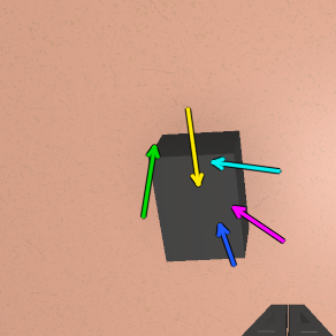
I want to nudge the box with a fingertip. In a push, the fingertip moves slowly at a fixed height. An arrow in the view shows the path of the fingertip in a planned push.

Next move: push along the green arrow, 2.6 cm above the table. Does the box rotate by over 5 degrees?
Yes.

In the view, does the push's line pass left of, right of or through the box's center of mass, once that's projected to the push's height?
Left of it

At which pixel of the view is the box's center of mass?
[203, 195]

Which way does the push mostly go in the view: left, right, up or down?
up

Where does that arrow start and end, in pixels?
From [143, 216] to [154, 146]
